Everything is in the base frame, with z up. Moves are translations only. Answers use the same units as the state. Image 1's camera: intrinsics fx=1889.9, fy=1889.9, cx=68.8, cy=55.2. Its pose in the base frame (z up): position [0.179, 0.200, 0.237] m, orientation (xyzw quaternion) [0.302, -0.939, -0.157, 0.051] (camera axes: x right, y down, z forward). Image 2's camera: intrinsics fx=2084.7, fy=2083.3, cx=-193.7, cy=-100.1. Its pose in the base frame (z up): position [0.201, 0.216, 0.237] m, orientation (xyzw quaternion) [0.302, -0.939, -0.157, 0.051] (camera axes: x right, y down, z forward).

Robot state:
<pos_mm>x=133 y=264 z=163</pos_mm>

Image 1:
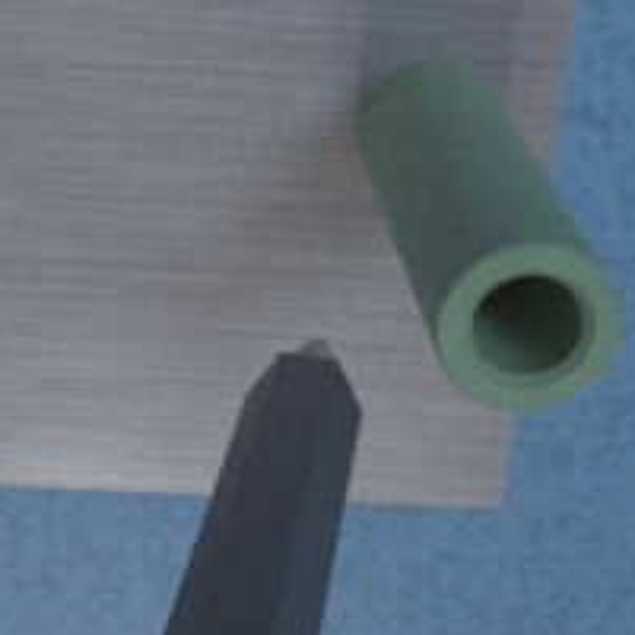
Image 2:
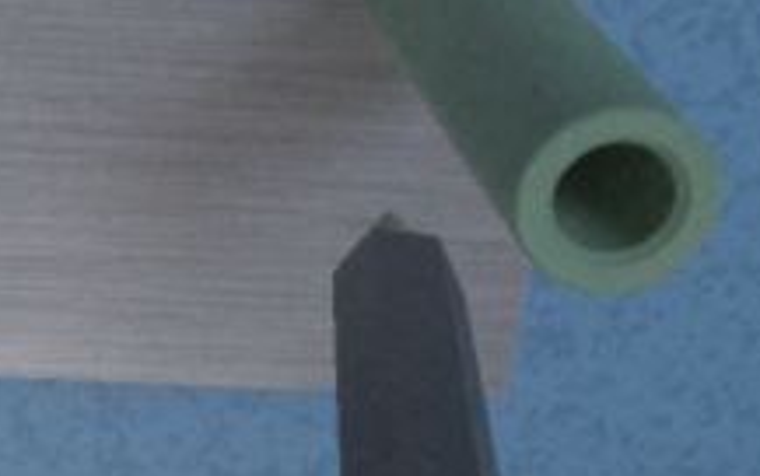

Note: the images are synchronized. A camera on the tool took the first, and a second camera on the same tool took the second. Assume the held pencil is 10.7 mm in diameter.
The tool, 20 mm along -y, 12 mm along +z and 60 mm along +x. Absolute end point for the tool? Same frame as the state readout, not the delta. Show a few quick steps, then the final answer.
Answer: Now at x=133 y=264 z=163
Move by x=60 y=-20 z=12
x: 133 + 60 = 193
y: 264 - 20 = 244
z: 163 + 12 = 175
Final answer: x=193 y=244 z=175
